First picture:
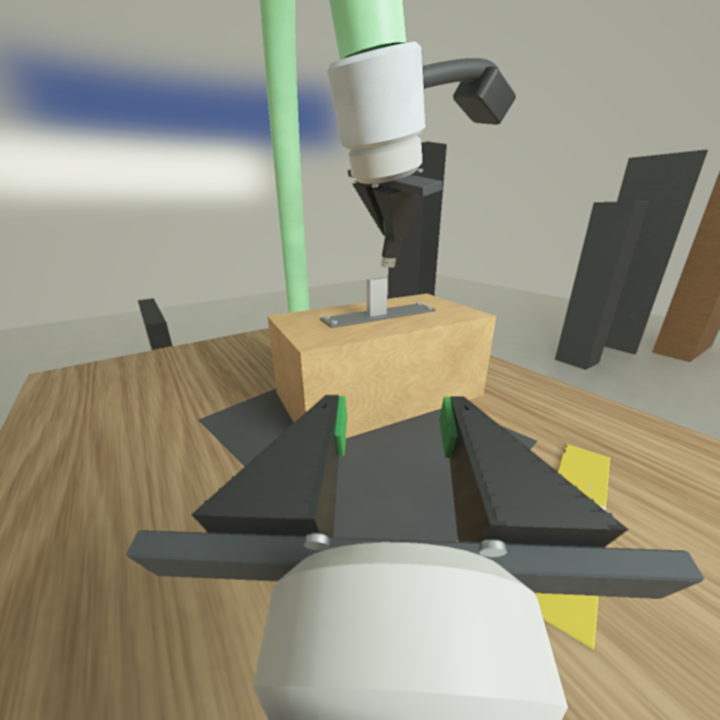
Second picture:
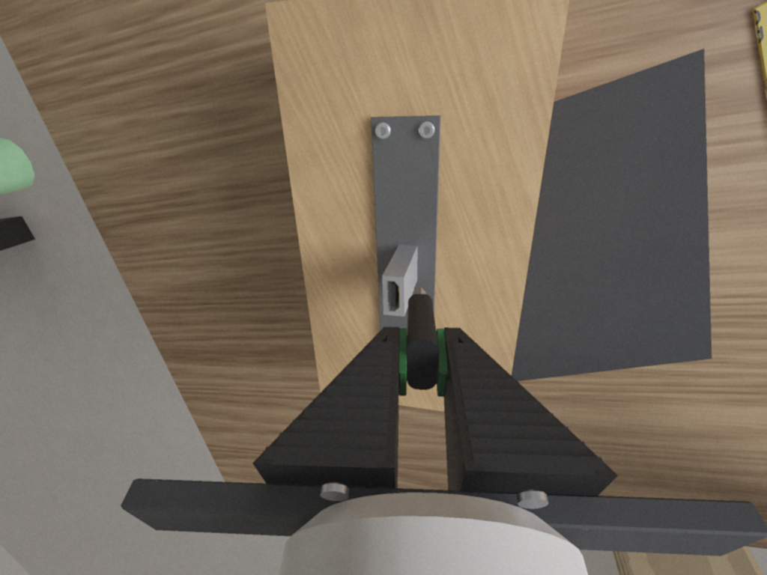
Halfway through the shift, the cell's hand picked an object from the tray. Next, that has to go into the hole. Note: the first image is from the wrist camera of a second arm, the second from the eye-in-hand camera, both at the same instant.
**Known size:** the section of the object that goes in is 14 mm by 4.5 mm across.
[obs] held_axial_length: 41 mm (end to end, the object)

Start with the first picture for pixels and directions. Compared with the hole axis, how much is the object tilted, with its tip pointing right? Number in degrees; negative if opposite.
-9

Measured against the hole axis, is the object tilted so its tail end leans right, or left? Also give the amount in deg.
right, 9°

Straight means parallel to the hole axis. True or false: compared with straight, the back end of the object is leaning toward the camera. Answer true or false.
true

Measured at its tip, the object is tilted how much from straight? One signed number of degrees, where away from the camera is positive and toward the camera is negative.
+5°

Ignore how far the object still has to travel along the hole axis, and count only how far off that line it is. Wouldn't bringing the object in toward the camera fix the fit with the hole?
No

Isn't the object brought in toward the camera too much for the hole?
Yes
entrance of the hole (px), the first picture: (376, 278)
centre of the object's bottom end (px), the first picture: (387, 266)
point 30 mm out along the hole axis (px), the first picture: (377, 247)
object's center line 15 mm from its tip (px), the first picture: (390, 250)
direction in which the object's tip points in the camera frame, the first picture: [-0.14, 0.86, 0.49]
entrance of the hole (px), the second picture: (393, 296)
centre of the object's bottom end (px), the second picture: (419, 304)
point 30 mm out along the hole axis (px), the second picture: (376, 336)
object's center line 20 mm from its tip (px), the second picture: (420, 329)
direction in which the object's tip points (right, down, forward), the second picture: [0.07, -0.38, 0.92]
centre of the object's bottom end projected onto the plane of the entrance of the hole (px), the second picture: (424, 288)
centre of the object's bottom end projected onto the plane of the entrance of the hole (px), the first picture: (387, 280)

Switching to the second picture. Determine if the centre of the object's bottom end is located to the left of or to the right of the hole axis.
right

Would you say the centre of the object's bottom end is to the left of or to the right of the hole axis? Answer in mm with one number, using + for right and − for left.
11
